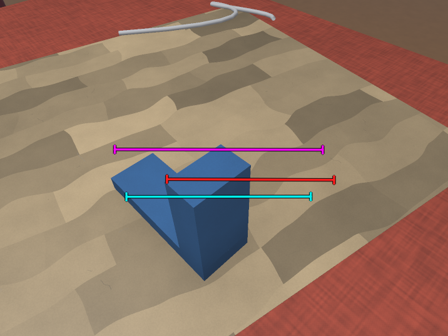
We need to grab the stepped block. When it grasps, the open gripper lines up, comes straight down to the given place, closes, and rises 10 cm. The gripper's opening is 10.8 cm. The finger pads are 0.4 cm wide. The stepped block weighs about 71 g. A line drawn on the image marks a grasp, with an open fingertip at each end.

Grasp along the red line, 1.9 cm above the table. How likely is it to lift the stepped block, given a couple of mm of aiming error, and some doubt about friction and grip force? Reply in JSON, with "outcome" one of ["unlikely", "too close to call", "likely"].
{"outcome": "unlikely"}
